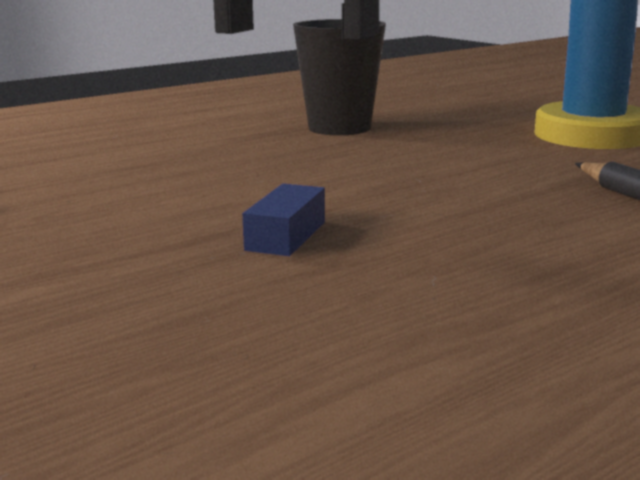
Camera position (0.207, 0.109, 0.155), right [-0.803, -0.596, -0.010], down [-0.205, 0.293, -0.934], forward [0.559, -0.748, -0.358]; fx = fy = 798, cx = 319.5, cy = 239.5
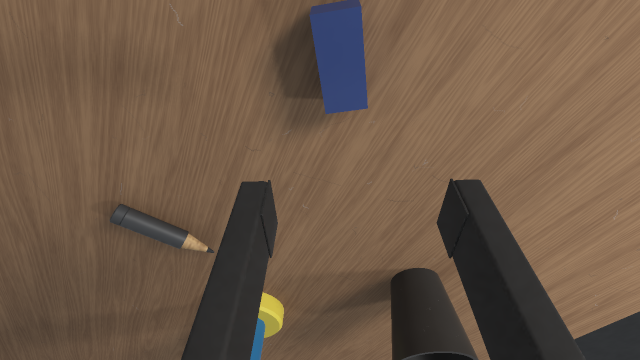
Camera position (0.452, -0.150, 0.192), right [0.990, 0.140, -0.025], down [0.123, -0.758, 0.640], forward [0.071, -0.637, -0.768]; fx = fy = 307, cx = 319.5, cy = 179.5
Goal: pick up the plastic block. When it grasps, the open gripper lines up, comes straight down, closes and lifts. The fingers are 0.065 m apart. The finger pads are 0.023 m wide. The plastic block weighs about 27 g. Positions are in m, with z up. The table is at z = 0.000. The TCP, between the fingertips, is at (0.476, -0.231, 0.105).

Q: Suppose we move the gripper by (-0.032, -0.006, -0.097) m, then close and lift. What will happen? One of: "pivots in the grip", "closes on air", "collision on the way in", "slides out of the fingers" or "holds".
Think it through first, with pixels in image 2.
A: Open fingertips: (244, 97) and (346, 95)
Their height above the table: 0.008 m
Way in: a finger hits the plastic block at (347, 111).
Answer: collision on the way in
